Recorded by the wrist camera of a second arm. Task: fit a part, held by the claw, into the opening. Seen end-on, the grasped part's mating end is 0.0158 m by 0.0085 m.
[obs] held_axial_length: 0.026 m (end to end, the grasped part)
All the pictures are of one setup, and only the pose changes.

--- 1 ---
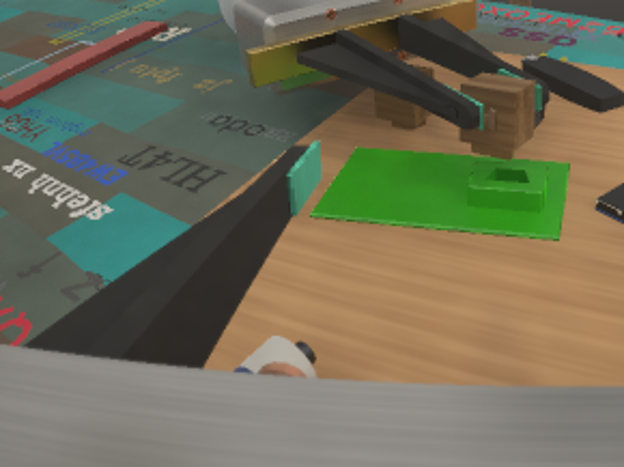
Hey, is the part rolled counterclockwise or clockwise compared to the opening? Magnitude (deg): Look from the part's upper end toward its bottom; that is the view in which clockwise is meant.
Clockwise, 17 degrees
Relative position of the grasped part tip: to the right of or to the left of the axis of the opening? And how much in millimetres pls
Left, 4 mm
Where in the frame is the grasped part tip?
[496, 153]

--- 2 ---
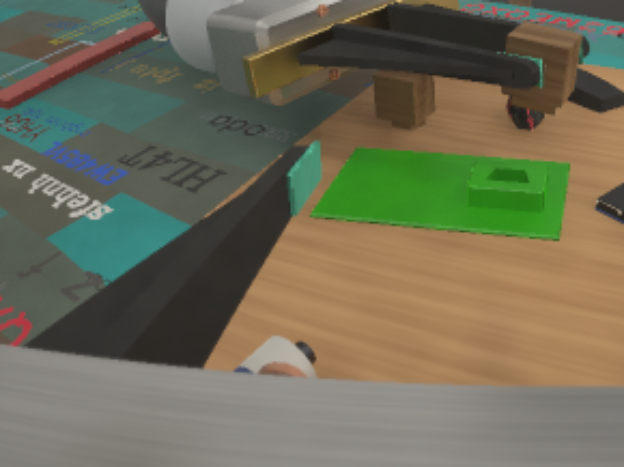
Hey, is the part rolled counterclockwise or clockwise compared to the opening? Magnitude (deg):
Clockwise, 12 degrees
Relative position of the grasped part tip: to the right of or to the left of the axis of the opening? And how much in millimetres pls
Right, 9 mm
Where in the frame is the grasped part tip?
[536, 105]

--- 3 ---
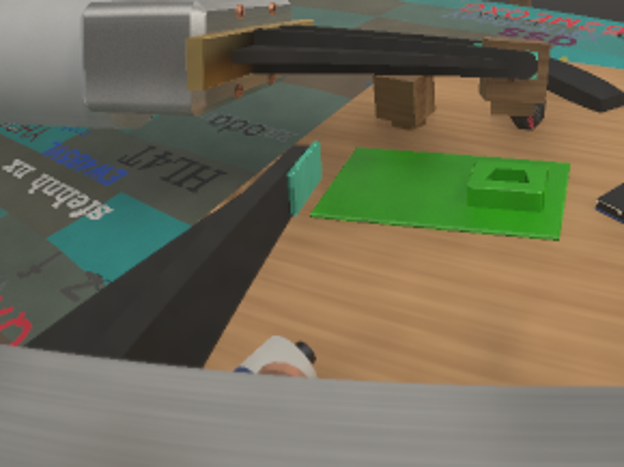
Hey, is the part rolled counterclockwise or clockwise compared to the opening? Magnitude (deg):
Counterclockwise, 18 degrees
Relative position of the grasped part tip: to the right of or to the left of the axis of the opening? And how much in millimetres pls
0 mm
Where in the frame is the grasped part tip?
[509, 113]

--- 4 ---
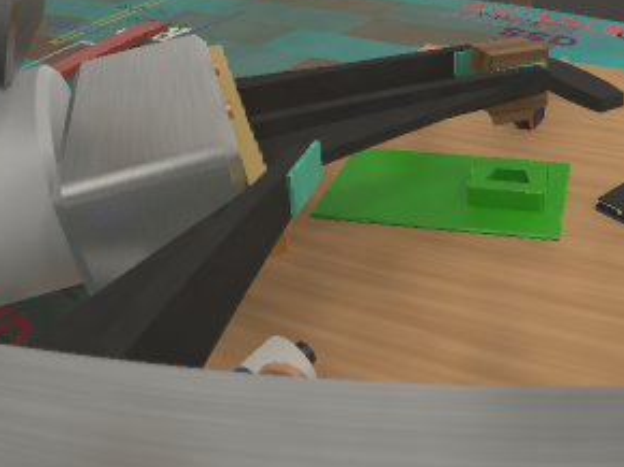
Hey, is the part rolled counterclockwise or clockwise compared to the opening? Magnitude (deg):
Counterclockwise, 36 degrees
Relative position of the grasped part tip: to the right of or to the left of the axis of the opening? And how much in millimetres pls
0 mm
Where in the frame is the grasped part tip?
[508, 118]

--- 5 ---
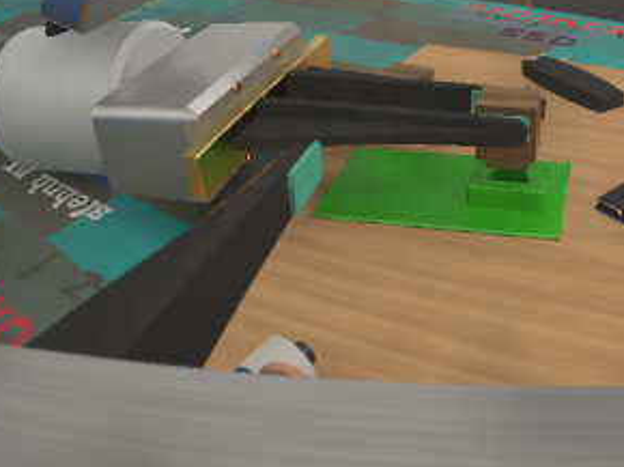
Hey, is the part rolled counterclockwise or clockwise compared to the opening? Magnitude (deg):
0 degrees
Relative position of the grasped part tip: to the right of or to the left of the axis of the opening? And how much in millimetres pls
0 mm
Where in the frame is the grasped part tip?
[508, 163]

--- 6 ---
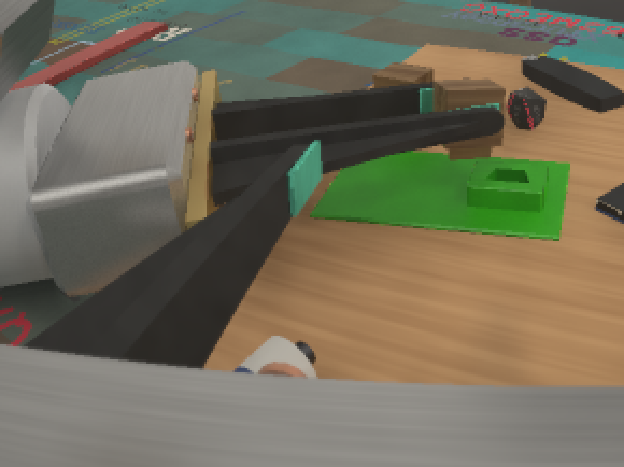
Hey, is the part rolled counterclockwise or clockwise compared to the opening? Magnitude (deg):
Counterclockwise, 28 degrees
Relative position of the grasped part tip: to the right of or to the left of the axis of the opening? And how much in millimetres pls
Left, 15 mm
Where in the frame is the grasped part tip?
[466, 155]
